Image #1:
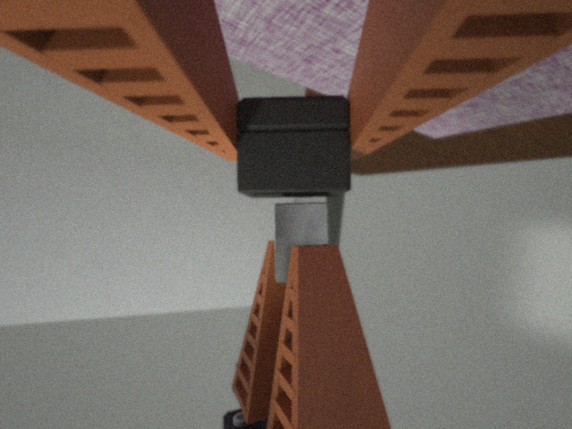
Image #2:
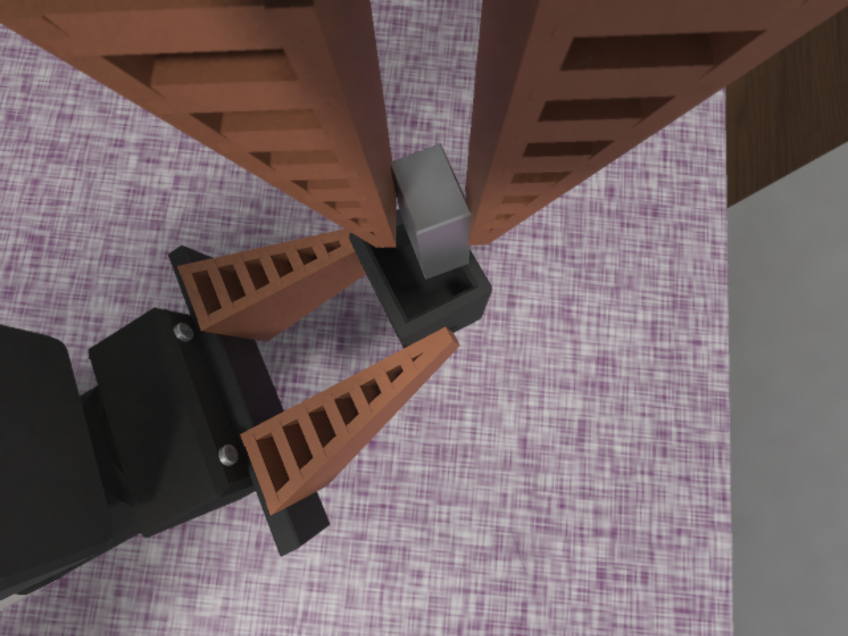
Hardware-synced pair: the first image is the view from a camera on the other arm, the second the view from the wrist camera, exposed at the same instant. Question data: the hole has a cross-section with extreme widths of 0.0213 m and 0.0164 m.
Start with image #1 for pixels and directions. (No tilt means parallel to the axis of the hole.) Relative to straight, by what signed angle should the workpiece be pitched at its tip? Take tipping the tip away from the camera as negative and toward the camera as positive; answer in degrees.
+2°
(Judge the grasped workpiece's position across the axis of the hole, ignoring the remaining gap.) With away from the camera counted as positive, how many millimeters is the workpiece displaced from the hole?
5 mm
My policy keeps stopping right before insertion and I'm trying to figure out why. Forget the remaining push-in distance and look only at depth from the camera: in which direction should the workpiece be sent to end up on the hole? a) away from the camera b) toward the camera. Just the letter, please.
b
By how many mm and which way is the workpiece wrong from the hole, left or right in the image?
1 mm right
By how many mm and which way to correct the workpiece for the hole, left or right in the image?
1 mm left
